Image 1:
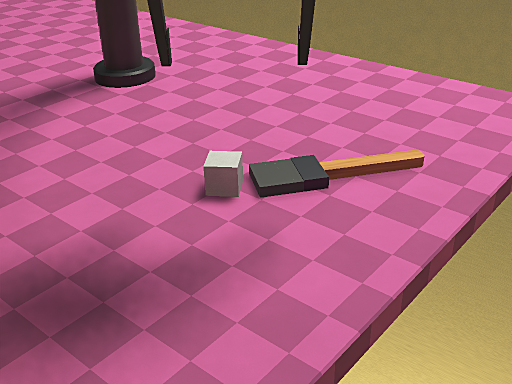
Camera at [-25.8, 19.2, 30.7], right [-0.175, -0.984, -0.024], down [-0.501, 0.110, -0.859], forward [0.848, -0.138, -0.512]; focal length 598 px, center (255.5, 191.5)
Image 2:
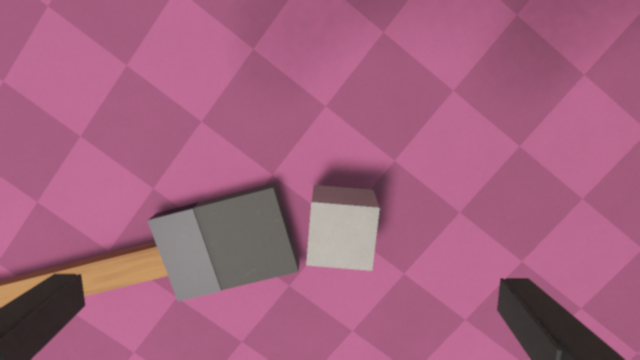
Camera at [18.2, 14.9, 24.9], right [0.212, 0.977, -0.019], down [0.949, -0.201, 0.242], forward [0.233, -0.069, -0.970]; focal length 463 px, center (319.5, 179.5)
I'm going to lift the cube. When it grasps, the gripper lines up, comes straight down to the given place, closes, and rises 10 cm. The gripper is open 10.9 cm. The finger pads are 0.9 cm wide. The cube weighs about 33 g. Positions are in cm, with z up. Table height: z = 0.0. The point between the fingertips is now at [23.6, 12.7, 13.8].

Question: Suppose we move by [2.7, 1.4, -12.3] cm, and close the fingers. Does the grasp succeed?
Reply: Yes

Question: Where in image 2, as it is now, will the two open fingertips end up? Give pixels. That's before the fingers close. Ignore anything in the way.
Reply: [242, 220] and [448, 222]

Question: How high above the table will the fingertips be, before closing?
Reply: 1.6 cm

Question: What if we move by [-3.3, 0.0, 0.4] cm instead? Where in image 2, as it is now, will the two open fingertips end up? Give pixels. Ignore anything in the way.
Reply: [30, 175] and [487, 178]

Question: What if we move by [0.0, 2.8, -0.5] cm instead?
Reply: [190, 262] and [596, 266]

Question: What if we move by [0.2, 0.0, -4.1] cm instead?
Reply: [145, 239] and [457, 242]
